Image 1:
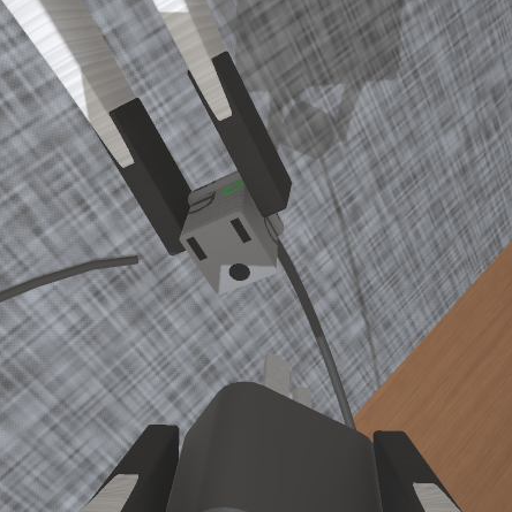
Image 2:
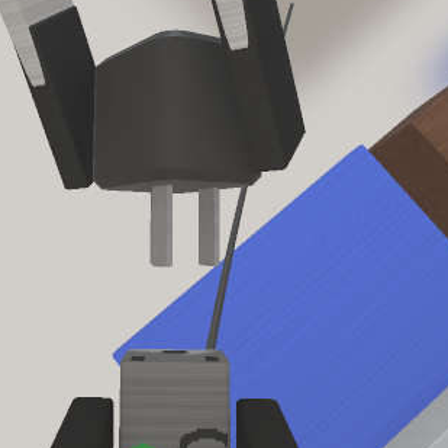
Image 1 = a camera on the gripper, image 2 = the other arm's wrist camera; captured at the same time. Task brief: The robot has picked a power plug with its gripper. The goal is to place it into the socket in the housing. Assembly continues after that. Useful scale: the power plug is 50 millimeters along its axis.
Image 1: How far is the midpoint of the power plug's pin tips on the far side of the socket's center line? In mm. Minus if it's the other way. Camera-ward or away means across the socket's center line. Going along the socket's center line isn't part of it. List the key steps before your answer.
Image 1: tip at [282, 382], socket at [228, 255]
Image 2: tip at [173, 265], socket at [174, 355]
Let g be the gap along the axis, d the offset away from image 1's camera, and s the offset to the right in image 1
s ≈ 16.8 mm
In image 1 it looks 29.3 mm out along the axis: 0.57 g + 0.82 d - 0.09 s = 29.3
In image 2 it looks 19.6 mm out along the axis: 0.99 g + 0.09 d + 0.06 s = 19.6
Solving: g = 16.4 mm, d = 26.2 mm
So: 26.2
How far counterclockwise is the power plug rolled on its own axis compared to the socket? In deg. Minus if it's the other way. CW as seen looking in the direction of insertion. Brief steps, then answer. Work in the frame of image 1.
Across its tip, its midline runs from [254, 368] to [309, 395]
Matched to the socket, that would run from [267, 359] to [295, 403]
So it's rolled about 33° counterclockwise
So: 33
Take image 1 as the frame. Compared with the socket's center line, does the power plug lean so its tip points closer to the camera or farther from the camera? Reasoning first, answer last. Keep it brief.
If it were straight, the power plug would be seen about 47° from end-on
It's seen about 45° from end-on
Its back end leans 47 - 45 = 2° closer to the camera, so its tip points farther from the camera
So: Farther
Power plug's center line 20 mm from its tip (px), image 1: [278, 447]
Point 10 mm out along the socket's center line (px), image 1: [223, 278]
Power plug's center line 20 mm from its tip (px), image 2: [173, 178]
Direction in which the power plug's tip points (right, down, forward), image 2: [0.00, 0.99, -0.15]
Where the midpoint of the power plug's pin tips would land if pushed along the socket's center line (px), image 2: [173, 339]
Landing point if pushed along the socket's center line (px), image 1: [283, 338]
